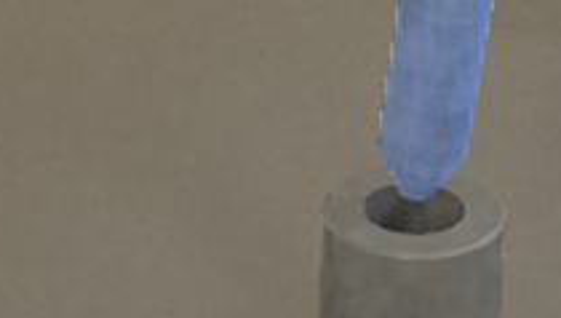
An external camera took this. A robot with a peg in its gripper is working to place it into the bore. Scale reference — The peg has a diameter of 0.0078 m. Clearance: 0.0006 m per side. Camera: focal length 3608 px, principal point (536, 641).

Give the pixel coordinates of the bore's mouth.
(413, 208)

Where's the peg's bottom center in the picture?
(414, 189)

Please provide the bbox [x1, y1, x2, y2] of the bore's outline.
[361, 183, 465, 234]

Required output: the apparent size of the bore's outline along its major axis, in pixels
104 px

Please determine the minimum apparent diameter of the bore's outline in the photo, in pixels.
51 px

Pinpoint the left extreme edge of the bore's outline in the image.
(361, 206)

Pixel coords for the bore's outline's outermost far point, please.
(414, 183)

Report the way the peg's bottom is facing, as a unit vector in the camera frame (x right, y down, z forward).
[-0.16, 0.74, 0.66]

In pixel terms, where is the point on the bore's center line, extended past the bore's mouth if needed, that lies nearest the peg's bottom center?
(414, 188)

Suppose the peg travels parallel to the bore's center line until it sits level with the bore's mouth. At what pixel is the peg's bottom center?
(414, 209)

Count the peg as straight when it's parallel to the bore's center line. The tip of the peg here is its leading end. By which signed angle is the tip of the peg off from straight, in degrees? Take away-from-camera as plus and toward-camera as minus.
+6°

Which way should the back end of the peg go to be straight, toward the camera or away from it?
Away from the camera, by 6°.

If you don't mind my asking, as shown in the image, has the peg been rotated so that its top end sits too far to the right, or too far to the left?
Its top end sits 6° too far to the right.

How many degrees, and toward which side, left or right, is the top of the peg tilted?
6 degrees, right

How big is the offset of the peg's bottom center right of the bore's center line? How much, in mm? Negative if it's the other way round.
0.0
